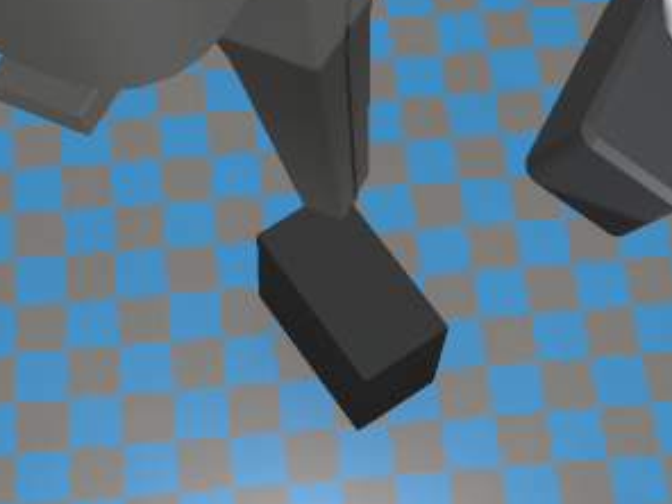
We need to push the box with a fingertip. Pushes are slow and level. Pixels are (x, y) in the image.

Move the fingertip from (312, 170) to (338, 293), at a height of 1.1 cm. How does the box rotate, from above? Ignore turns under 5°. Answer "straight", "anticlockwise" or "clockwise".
straight

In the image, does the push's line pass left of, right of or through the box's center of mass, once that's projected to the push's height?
Through it

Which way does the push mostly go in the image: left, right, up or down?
down
